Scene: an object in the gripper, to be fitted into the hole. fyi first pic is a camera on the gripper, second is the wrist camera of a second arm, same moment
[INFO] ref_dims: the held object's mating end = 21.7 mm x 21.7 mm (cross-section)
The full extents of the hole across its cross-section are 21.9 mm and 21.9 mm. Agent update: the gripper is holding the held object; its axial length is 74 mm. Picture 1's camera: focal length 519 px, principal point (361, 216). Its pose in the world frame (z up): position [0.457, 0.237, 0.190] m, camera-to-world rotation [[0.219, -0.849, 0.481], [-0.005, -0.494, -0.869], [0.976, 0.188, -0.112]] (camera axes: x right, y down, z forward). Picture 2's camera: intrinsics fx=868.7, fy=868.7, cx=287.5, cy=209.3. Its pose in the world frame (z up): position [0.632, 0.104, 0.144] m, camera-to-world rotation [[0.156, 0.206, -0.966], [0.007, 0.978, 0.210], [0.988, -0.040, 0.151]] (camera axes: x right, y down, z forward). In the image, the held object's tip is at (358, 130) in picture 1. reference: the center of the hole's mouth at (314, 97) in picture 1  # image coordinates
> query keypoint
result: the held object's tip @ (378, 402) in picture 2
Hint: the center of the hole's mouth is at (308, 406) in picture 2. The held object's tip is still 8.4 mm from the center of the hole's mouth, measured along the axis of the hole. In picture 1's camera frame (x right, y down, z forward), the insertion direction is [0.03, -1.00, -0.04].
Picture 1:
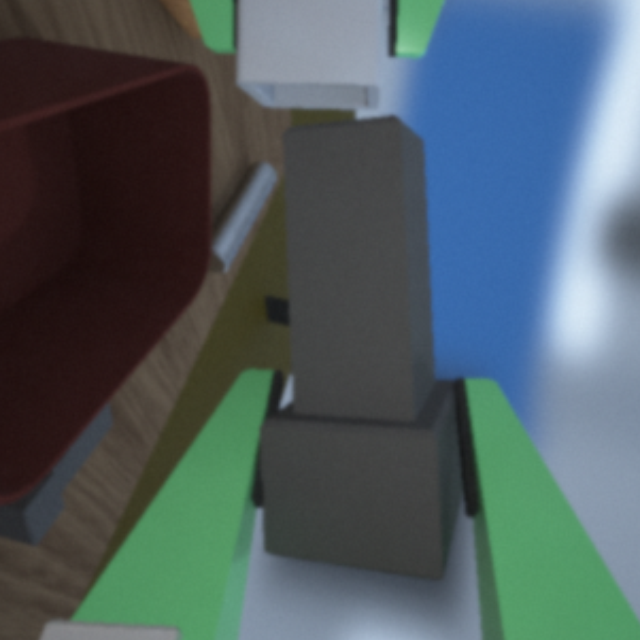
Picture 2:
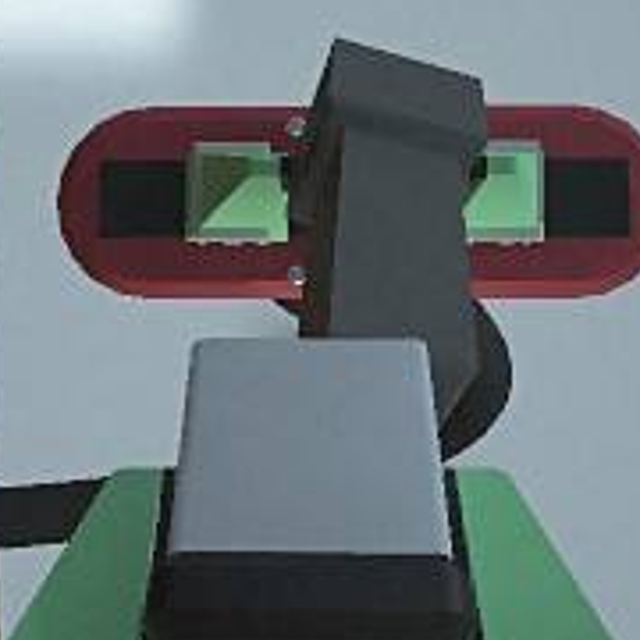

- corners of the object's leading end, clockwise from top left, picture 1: (291, 126), (394, 114), (417, 134), (329, 143)
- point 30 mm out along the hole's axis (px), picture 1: (310, 235)
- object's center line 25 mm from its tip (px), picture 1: (363, 259)
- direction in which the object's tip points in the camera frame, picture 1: [-0.04, -1.00, 0.04]
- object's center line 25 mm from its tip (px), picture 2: (380, 280)
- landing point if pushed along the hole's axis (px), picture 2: (382, 454)
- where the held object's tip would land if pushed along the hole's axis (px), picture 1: (359, 87)

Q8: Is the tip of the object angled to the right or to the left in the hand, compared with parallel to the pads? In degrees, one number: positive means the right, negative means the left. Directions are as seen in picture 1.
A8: -4.4

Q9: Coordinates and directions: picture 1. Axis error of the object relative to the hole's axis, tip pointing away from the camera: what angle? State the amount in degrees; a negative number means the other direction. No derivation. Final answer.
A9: 4.5

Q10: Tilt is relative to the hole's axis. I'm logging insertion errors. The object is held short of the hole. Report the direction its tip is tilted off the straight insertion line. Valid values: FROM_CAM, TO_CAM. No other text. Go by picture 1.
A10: FROM_CAM

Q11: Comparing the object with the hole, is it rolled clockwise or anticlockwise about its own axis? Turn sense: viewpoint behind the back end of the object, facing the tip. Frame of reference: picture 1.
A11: anticlockwise

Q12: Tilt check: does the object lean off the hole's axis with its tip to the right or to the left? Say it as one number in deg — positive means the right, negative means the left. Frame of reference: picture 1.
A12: -4.0

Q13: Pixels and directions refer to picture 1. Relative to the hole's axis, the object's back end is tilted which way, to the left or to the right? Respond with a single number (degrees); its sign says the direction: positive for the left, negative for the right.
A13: -4.0

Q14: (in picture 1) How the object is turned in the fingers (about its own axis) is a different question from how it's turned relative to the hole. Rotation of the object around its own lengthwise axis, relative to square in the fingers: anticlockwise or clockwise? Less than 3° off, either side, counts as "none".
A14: anticlockwise

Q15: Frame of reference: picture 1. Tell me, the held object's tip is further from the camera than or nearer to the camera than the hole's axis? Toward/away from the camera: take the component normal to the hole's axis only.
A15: nearer

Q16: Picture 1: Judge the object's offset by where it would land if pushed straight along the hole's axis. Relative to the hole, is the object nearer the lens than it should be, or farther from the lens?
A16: Nearer
